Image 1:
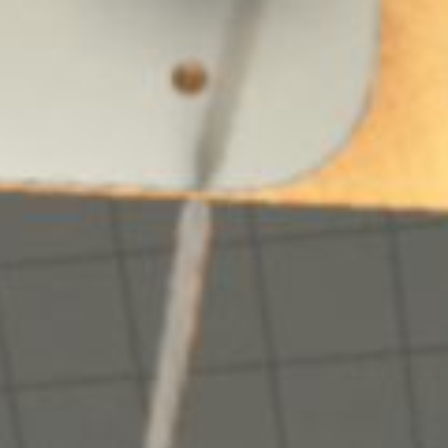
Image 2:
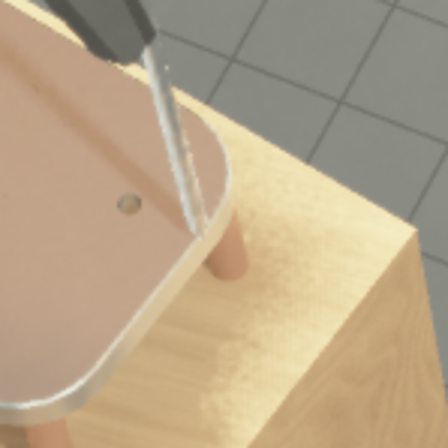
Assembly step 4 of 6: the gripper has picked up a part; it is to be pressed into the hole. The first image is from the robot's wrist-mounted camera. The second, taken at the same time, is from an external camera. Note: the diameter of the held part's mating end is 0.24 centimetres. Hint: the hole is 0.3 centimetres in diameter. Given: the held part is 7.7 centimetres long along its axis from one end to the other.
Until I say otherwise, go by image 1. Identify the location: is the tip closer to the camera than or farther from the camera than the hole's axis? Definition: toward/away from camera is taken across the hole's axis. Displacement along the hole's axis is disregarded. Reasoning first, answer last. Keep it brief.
Image 1: tip at [199, 196], hole at [189, 78]
Image 2: tip at [201, 237], hole at [129, 204]
Let g be the gap along the axis, d the offset away from image 1's camera, and s the offset to the right in image 1
s ≈ 1.8 mm
In image 1 it looks 9.5 mm out along the axis: 0.34 g + 0.94 d - 0.01 s = 9.5
In image 2 it looks -6.1 mm out along the axis: 0.49 g - 0.71 d + 0.51 s = -6.1
Solving: g = 0.2 mm, d = 10.0 mm
Answer: farther
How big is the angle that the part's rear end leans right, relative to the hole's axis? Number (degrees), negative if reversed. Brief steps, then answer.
Tip at [199, 196]
30 mm back along its center line: [171, 372]
If it were straight, that would be at [182, 364]
The difference has a component of 10.0 px left
At about 14.33 px/mm, that's 10.0 / 14.33 = 0.7 mm
Its rear end leans asin(0.7 / 30) = 1° that way, so its tip points right
Answer: -1
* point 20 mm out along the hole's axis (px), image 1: [178, 172]
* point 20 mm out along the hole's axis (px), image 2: [108, 125]
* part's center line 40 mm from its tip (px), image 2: [161, 86]
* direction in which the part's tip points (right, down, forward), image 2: [-0.01, 0.41, 0.91]
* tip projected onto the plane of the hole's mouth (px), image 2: [201, 237]
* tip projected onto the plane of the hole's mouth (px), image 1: [199, 195]
